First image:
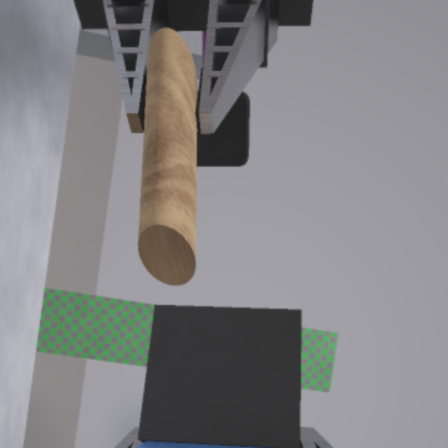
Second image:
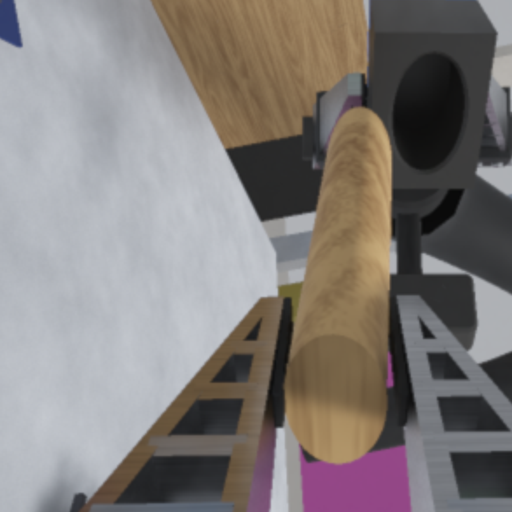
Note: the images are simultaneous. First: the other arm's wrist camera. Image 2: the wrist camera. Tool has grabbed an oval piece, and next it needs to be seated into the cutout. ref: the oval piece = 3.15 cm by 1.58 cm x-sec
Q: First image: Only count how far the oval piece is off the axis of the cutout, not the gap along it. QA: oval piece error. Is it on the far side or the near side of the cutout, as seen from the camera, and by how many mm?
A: Far side, 3.1 mm
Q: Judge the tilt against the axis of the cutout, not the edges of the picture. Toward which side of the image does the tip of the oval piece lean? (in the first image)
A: Right
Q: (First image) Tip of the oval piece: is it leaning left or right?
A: Right.
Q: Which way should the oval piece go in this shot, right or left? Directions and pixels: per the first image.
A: It should go right.
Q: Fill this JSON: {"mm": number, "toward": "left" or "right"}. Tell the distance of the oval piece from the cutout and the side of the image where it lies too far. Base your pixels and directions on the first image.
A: {"mm": 19.9, "toward": "left"}
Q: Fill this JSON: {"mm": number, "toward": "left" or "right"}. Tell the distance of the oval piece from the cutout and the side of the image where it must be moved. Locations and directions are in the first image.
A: {"mm": 19.9, "toward": "right"}
